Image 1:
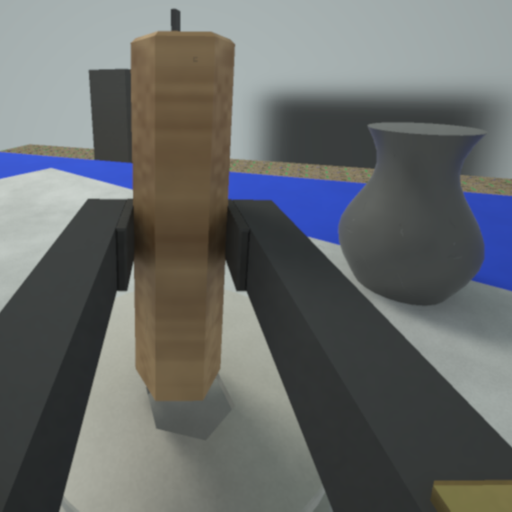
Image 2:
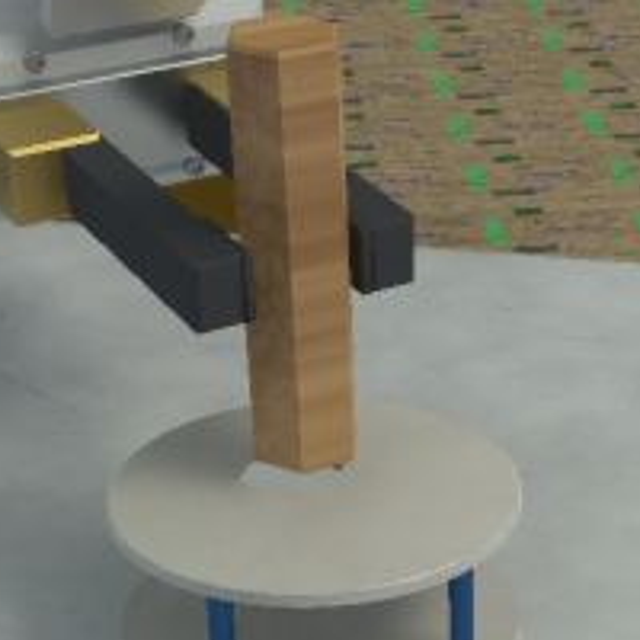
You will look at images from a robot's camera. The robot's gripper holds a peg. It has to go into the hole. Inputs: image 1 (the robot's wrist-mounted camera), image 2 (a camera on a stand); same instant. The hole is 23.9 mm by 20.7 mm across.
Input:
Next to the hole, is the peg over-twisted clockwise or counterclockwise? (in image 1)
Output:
counterclockwise
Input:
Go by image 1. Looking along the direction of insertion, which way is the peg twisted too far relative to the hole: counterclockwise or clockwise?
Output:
counterclockwise
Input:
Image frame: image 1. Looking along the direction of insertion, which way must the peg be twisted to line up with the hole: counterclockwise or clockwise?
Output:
clockwise
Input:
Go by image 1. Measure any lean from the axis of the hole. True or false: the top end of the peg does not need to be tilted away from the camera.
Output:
True
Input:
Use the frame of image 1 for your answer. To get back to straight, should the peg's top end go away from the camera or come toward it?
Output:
Toward
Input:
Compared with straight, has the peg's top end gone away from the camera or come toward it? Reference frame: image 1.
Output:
Away
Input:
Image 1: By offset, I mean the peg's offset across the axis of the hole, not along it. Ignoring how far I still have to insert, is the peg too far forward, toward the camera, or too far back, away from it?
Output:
It's too far back.
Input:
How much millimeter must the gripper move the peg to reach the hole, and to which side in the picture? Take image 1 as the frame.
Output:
3 mm to the right
